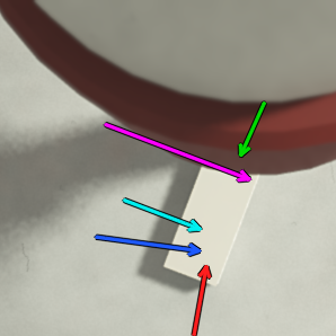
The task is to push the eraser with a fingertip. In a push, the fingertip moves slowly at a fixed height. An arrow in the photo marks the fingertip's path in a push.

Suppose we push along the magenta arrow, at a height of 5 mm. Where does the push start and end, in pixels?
From [105, 124] to [248, 178]

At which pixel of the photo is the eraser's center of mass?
[216, 211]

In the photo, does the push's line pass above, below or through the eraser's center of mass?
Above it

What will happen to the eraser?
It slides, and turns clockwise by about 50° (seen from above).
